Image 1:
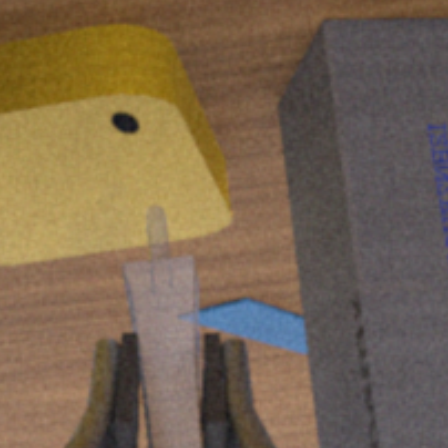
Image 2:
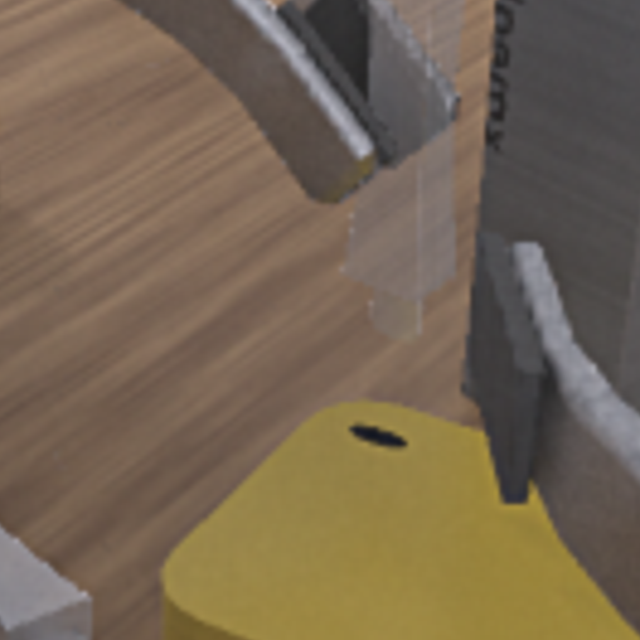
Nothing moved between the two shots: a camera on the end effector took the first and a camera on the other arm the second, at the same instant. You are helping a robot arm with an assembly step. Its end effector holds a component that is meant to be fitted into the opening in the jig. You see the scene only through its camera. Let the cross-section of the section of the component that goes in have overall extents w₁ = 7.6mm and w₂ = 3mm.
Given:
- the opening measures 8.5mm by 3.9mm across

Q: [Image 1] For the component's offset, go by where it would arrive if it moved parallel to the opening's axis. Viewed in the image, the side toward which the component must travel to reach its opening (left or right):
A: Left
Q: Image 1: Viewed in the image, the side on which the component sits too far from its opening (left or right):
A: Right
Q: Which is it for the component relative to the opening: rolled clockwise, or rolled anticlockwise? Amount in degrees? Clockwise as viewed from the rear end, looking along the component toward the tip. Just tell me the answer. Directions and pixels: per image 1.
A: 7.0° clockwise
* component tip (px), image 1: [155, 212]
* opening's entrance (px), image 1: [125, 123]
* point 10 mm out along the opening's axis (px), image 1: [130, 187]
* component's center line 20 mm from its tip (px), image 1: [167, 348]
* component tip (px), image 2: [395, 333]
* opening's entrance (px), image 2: [378, 436]
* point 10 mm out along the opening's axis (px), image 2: [382, 373]
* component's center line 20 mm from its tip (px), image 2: [405, 196]
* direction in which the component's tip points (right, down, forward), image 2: [-0.01, 0.89, 0.46]
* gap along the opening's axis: 0.014 m
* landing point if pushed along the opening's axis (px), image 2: [388, 424]
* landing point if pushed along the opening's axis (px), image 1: [147, 119]
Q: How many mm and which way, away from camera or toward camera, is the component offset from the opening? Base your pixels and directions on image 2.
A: 3 mm away from the camera.
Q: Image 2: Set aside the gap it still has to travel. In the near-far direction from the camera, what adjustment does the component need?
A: Move it nearer the camera.
